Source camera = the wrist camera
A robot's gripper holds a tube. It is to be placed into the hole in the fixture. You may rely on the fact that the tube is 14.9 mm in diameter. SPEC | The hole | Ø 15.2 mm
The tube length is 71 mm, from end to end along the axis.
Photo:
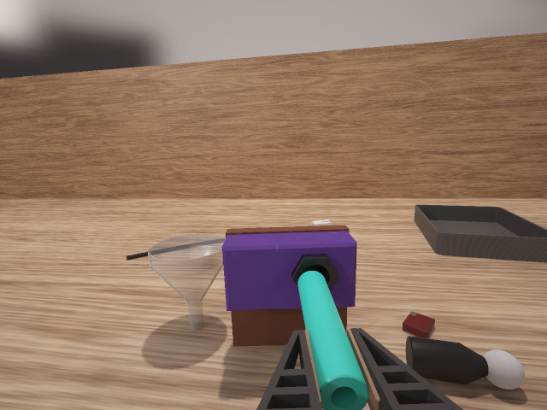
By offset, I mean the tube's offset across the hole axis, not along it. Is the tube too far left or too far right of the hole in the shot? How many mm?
Left, 3 mm
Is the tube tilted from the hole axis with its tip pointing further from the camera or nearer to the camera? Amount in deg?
1° further
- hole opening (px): (315, 277)
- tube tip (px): (311, 283)
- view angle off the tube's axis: 28°
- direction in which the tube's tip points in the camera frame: [0.00, -0.20, 0.98]
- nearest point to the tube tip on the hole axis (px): (317, 282)
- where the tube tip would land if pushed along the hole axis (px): (310, 278)
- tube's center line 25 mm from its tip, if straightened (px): (319, 310)
